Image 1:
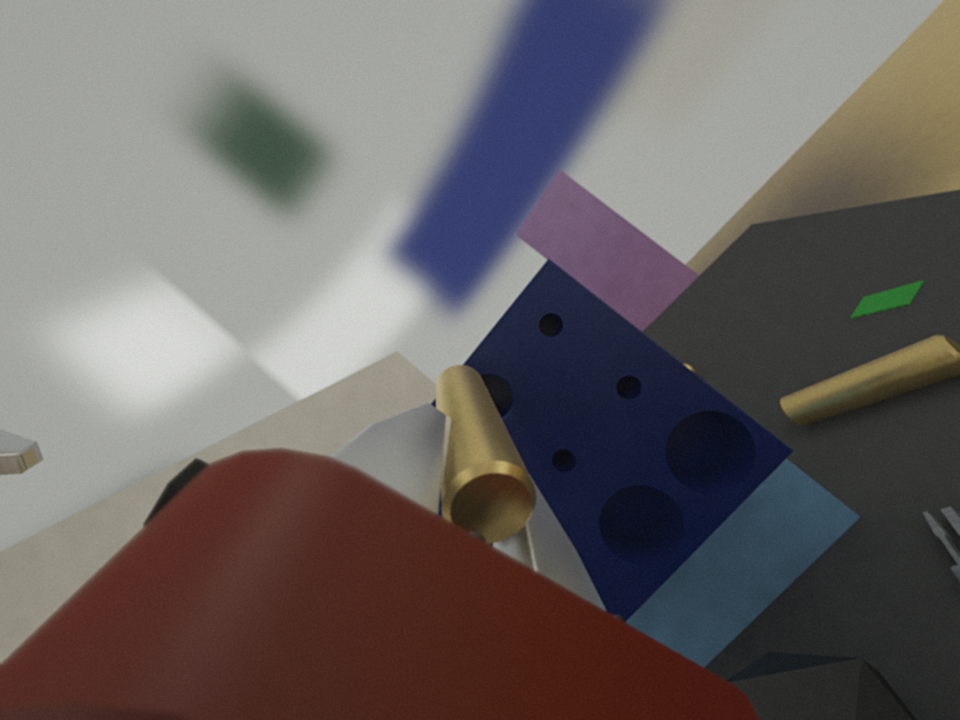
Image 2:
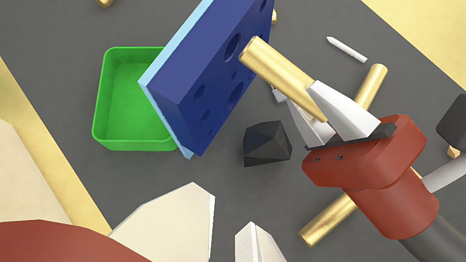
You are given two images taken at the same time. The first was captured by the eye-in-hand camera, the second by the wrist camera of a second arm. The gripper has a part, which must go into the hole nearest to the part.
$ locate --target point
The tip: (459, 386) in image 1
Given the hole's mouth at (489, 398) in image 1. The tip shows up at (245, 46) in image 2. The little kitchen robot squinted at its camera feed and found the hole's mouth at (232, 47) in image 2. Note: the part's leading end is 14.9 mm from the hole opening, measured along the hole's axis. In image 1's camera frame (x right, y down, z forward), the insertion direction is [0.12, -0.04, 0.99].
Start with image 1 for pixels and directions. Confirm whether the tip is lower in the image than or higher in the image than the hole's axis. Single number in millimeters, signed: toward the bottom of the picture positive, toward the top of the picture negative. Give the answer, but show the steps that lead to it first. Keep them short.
Tip at (459, 386), hole at (489, 398)
Gap along the axis ≈ 14.9 mm
Pushed straight in, it lands at (463, 383)
Its miss has a component of 15.0 px toward the top of the picture
Scale that way ≈ 1.77 px/mm
Offset = 15.0 / 1.77 = 8.5 mm
Answer: -8.5

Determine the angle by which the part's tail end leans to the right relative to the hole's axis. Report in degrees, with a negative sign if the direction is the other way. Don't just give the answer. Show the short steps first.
Tip at (459, 386)
50 mm back along its center line: (470, 431)
If it were straight, that would be at (435, 403)
The difference has a component of 34.2 px to the right
At about 2.64 px/mm, that's 34.2 / 2.64 = 13.0 mm
Its tail end leans asin(13.0 / 50) = 15° that way, so its tip points to the left
Answer: 15

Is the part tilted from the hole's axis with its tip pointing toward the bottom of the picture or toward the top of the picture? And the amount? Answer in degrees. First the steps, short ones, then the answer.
Tip at (459, 386)
50 mm back along its center line: (470, 431)
If it were straight, that would be at (435, 403)
The difference has a component of 28.0 px toward the bottom of the picture
At about 2.66 px/mm, that's 28.0 / 2.66 = 10.5 mm
Its tail end leans asin(10.5 / 50) = 12° that way, so its tip points toward the top of the picture
Answer: up, 12 degrees

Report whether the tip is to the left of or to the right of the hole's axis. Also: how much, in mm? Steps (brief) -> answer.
Tip at (459, 386), hole at (489, 398)
Gap along the axis ≈ 14.9 mm
Pushed straight in, it lands at (463, 383)
Its miss has a component of 25.5 px to the left
Scale that way ≈ 1.77 px/mm
Offset = 25.5 / 1.77 = 14.4 mm
Answer: left, 14.4 mm

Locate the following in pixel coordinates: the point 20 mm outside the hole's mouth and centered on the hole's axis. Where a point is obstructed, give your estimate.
(485, 405)

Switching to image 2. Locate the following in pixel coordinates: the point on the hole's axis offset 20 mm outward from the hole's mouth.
(251, 58)

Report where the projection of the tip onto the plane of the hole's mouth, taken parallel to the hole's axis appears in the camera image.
(230, 38)

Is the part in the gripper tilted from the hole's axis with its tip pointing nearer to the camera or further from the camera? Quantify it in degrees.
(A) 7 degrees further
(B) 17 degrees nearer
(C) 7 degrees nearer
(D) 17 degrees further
B

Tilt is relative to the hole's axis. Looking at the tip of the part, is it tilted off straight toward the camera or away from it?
Toward
